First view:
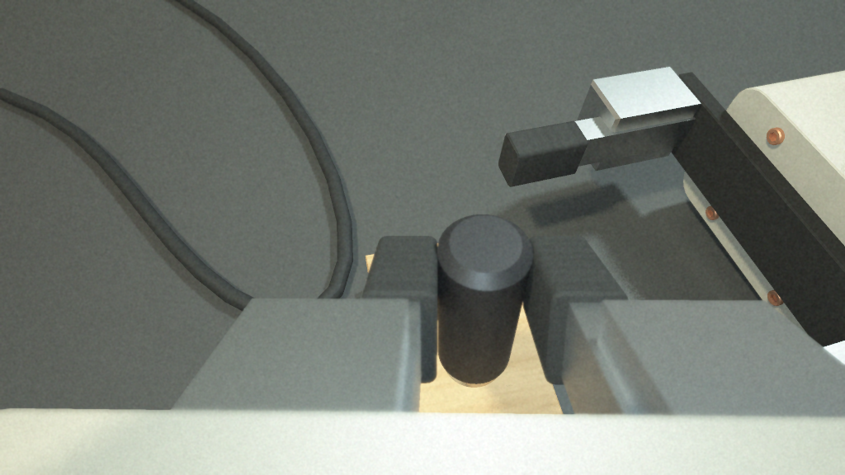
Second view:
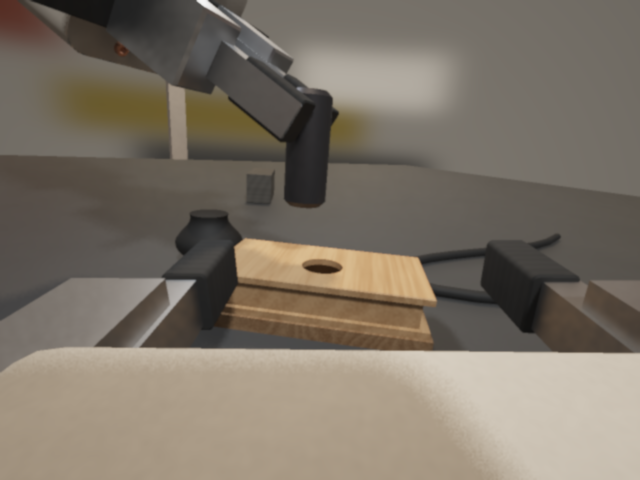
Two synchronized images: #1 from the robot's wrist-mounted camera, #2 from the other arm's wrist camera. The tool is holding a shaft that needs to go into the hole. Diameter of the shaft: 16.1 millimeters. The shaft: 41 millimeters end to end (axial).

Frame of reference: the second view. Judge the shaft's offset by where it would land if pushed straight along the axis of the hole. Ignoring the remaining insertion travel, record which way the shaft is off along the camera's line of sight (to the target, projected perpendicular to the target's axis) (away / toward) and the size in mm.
Away, 4.6 mm
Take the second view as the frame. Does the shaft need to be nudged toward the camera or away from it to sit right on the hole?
Toward it
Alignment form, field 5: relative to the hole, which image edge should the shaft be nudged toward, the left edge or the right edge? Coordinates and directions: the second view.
Right edge
